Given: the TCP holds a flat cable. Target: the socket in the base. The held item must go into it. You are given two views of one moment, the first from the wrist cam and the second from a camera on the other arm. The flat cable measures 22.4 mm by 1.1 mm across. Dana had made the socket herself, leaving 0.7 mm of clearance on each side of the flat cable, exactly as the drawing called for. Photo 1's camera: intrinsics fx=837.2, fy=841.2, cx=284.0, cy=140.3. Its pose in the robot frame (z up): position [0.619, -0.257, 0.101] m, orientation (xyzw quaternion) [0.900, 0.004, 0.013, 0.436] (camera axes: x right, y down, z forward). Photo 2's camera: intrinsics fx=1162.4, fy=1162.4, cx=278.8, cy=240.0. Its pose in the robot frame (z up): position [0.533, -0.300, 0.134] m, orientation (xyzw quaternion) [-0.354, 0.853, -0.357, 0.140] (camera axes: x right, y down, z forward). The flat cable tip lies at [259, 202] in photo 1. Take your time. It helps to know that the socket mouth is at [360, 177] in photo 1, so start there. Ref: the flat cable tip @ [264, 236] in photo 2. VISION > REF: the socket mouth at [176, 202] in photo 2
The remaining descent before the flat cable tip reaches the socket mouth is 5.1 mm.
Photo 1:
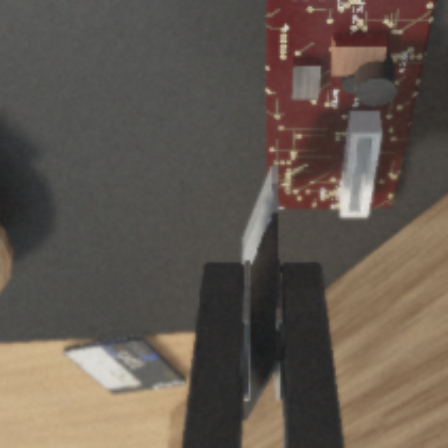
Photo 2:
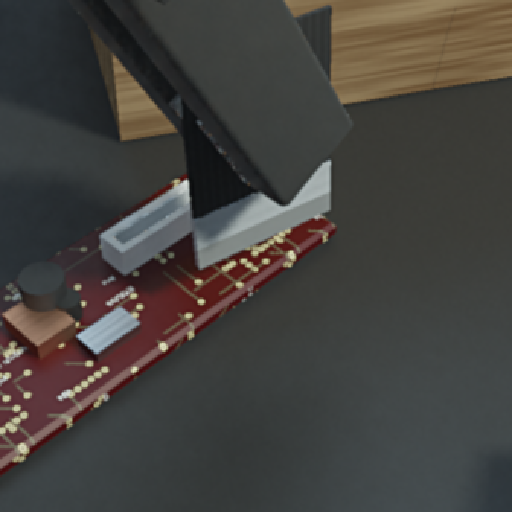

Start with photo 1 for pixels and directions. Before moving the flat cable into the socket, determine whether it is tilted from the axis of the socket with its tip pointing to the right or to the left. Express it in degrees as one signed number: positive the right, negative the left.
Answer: 0
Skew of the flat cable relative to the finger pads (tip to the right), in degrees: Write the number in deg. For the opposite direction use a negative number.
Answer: 0
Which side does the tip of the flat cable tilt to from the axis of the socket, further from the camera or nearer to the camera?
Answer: Further
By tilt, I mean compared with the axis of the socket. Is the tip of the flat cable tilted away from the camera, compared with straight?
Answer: Yes
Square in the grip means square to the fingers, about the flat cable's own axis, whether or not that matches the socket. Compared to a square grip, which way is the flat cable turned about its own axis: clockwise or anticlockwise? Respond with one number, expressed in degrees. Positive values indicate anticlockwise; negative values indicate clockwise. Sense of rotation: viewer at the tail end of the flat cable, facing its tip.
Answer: -14
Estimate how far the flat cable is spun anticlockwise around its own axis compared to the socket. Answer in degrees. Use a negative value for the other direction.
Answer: -14
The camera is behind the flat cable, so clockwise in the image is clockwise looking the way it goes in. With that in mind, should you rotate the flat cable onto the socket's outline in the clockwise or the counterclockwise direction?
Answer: Rotate it in the counterclockwise direction.
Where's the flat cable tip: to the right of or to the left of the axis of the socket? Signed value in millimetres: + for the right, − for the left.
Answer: -19
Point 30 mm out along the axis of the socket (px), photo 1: [373, 323]
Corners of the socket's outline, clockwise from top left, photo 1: [359, 138], [372, 138], [360, 212], [348, 212]
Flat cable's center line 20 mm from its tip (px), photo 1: [260, 297]
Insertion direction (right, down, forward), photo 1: [-0.02, -0.78, 0.62]
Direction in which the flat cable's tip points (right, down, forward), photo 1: [-0.02, -0.76, 0.65]
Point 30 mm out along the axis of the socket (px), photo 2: [165, 46]
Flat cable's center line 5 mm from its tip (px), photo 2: [263, 213]
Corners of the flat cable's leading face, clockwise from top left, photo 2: [196, 264], [325, 205], [329, 210], [199, 269]
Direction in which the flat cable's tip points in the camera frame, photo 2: [0.02, 0.69, 0.73]
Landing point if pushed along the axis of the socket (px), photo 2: [263, 261]
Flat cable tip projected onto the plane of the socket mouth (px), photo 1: [259, 180]
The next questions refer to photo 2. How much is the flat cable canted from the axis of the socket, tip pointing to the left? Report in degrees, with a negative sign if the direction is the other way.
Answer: -2
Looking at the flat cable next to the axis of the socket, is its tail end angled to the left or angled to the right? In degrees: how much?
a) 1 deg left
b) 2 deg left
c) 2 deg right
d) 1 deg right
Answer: b
